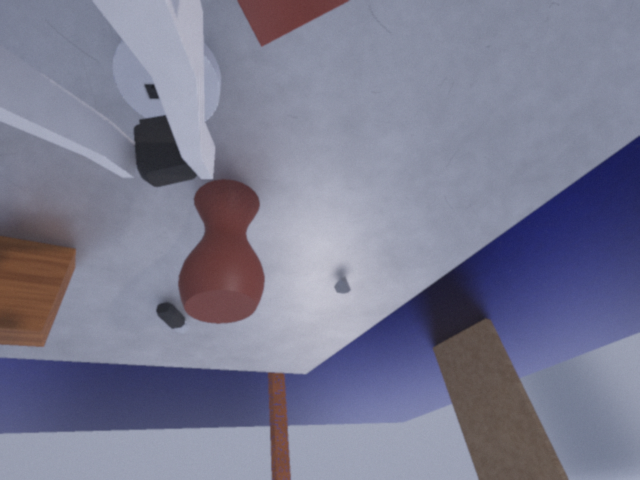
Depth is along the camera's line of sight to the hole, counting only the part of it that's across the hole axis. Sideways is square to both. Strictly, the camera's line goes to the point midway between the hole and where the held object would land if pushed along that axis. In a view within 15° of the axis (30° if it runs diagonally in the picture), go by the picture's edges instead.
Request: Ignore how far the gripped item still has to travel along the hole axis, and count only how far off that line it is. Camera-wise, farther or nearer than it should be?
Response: Farther

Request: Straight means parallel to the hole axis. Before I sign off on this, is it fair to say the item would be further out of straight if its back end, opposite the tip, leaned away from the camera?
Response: No

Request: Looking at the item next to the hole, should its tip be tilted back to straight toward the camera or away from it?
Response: Its tip should be tilted back toward the camera.

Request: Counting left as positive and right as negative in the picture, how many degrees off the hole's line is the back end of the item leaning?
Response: -12°

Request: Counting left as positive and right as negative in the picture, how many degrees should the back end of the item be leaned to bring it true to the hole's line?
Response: 12°

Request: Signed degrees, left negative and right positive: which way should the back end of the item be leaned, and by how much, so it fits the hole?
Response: -12°

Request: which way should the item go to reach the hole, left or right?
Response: left

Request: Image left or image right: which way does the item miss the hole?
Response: Image right
